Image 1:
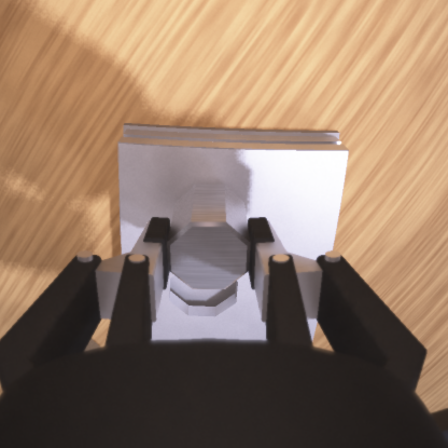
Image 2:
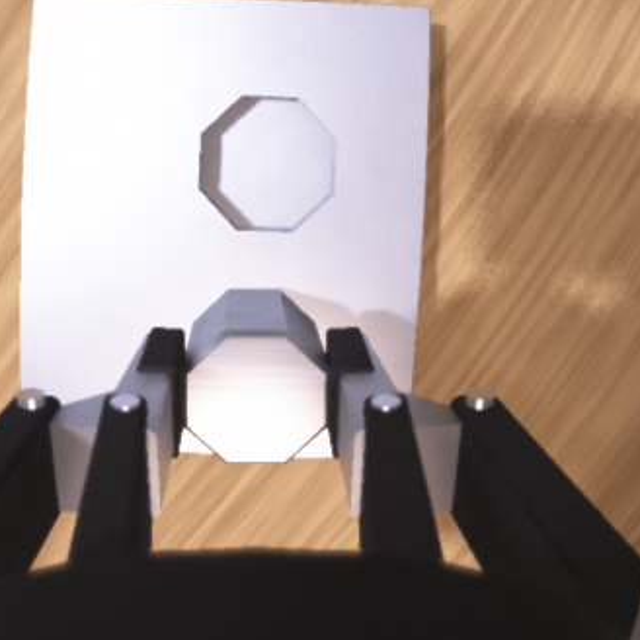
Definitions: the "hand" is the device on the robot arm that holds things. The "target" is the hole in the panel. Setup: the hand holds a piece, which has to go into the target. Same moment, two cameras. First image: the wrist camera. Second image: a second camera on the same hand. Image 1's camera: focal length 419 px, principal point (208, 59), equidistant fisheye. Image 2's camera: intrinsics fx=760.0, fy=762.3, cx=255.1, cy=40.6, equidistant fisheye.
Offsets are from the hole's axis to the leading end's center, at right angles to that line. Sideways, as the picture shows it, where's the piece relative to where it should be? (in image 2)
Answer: Too far left
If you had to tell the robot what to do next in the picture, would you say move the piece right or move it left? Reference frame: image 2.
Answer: I'd say move it right.
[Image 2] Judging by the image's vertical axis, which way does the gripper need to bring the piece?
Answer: Up
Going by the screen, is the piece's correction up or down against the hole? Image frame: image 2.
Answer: The correction is up on the screen.
